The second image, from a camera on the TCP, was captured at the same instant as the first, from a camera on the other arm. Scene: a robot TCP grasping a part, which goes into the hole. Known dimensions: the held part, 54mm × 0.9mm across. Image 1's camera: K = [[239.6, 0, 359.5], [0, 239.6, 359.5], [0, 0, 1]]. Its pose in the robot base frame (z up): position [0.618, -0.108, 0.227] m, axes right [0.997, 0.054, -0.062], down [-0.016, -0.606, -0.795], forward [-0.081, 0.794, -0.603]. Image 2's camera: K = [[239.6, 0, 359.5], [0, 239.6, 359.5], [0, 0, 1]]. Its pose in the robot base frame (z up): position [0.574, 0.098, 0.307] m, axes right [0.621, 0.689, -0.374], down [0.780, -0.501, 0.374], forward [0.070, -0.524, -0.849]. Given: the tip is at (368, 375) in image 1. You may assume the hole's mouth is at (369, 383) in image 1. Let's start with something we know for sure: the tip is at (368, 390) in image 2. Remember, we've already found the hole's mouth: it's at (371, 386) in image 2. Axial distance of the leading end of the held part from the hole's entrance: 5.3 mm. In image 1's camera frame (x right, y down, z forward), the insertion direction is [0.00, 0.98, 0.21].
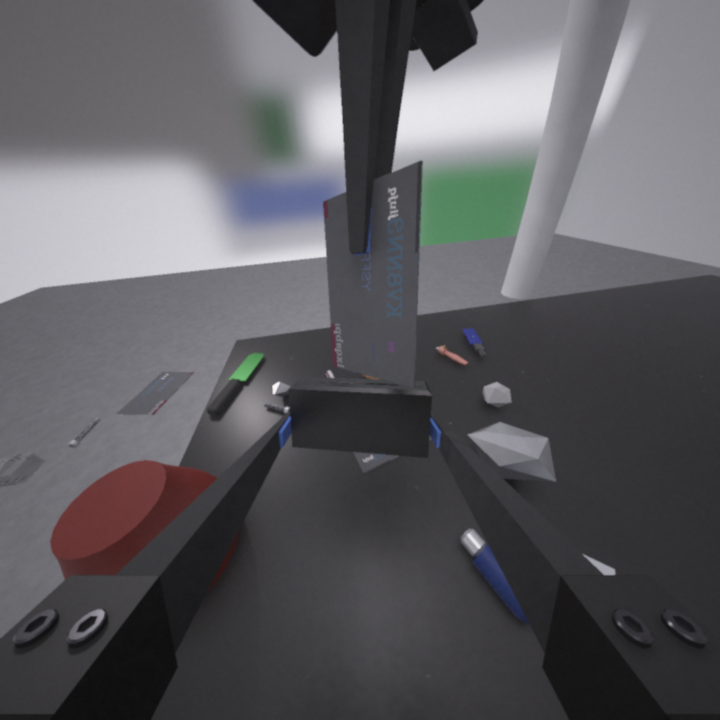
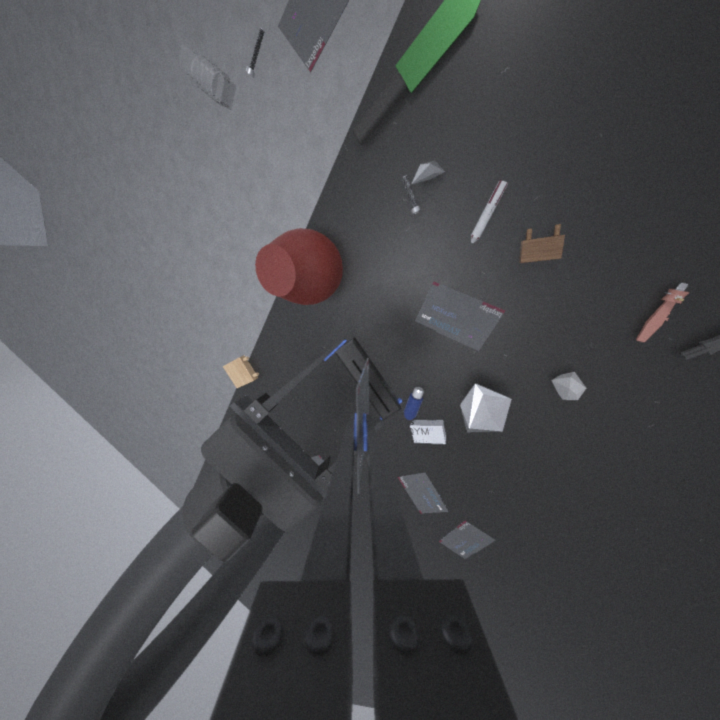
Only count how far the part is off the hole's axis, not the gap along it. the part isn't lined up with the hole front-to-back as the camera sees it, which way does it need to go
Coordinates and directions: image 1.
back, away from the camera

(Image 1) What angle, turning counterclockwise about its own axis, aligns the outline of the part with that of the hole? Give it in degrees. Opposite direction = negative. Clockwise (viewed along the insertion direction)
34

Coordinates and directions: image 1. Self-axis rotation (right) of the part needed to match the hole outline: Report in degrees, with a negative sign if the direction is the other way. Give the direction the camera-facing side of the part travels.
34

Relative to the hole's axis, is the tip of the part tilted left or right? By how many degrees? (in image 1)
1° right

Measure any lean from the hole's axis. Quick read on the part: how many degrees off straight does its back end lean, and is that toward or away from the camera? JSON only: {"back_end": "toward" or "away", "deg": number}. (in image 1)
{"back_end": "toward", "deg": 4}

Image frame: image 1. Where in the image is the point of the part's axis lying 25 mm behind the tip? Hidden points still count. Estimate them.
(367, 327)

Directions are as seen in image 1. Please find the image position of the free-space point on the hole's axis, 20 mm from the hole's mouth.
(369, 346)

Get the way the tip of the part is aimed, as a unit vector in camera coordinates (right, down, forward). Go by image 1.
[0.03, 0.96, 0.27]

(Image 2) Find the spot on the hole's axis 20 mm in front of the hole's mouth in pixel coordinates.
(372, 393)

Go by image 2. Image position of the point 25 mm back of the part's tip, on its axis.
(366, 400)

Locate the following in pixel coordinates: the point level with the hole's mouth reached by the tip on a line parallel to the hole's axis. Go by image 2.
(368, 388)

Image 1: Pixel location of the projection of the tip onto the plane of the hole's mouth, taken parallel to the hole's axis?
(368, 385)

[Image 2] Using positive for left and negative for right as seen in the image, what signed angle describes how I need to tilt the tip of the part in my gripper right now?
4°

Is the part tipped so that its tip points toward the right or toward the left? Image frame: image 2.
Its tip points toward the right.
